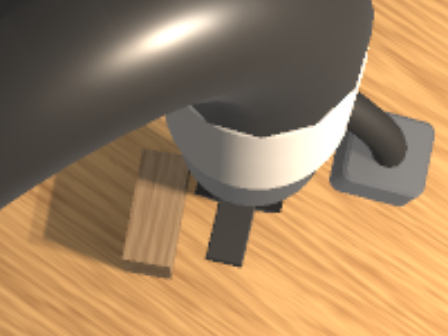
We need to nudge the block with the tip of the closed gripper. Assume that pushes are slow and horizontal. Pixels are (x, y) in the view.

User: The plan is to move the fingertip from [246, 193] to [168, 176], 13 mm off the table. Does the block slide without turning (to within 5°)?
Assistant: No
